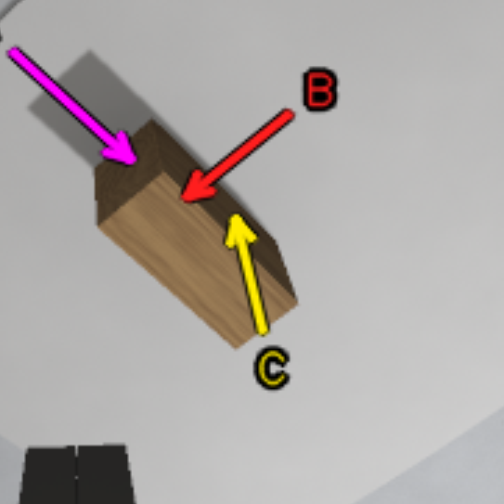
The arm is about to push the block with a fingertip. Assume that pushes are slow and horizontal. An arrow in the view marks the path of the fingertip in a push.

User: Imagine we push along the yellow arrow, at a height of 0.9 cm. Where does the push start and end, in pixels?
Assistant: From (263, 330) to (235, 219)

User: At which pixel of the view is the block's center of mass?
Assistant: (195, 234)

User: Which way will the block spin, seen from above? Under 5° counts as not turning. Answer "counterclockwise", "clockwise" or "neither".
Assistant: counterclockwise
